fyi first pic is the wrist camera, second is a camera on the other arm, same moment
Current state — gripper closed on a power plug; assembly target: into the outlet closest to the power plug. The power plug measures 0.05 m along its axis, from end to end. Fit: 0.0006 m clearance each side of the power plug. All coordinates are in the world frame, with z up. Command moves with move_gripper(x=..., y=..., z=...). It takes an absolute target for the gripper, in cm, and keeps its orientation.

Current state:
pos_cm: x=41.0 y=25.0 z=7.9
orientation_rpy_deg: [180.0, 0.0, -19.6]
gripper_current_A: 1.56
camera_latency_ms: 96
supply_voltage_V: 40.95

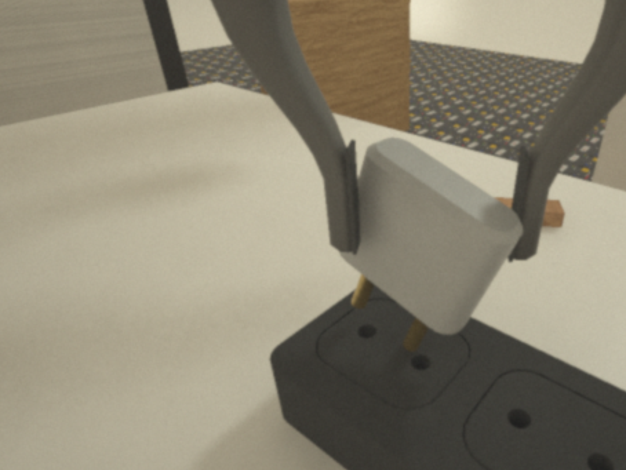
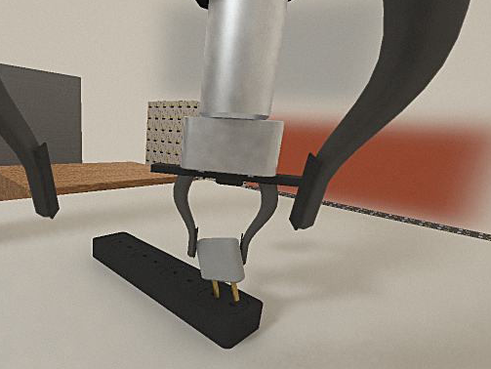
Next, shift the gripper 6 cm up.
move_gripper(x=41.0, y=25.0, z=13.9)
